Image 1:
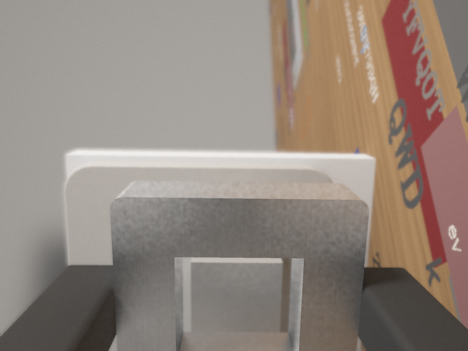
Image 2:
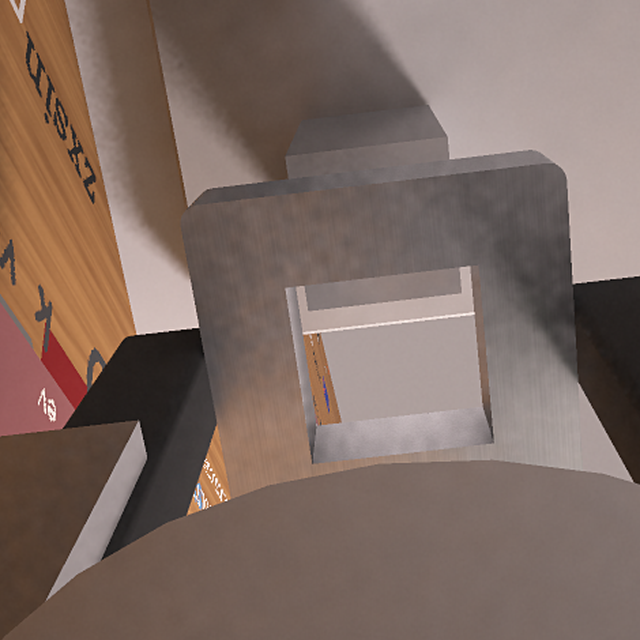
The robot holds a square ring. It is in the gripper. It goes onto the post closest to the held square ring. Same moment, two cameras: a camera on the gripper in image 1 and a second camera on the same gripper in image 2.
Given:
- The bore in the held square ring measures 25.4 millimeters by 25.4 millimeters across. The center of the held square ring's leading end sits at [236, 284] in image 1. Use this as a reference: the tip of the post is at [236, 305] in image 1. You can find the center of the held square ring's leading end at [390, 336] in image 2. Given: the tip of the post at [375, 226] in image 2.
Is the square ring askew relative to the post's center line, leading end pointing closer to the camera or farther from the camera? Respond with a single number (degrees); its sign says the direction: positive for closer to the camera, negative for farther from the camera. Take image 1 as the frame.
2
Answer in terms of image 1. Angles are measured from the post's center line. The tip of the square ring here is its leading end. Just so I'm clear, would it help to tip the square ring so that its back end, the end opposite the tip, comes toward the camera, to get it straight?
Yes
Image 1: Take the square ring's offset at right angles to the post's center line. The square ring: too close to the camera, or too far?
Too close
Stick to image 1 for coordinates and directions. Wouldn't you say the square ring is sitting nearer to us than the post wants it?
Yes
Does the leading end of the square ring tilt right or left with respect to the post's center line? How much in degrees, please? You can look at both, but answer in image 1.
0°
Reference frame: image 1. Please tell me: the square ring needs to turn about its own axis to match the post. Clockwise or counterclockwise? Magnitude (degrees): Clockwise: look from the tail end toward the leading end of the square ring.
0°
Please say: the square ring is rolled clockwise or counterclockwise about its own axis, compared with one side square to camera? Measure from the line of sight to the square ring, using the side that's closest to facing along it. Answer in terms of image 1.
Clockwise
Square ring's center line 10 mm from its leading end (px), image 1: [237, 306]
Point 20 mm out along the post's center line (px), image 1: [237, 348]
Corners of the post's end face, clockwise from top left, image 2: [285, 156], [447, 136], [461, 293], [308, 311]
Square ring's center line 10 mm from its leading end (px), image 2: [391, 358]
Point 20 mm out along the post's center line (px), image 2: [377, 258]
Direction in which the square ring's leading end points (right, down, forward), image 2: [-0.02, -0.33, 0.94]
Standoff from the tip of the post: 14.8 mm
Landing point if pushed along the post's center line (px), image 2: [387, 307]
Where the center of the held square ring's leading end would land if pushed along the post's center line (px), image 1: [235, 259]
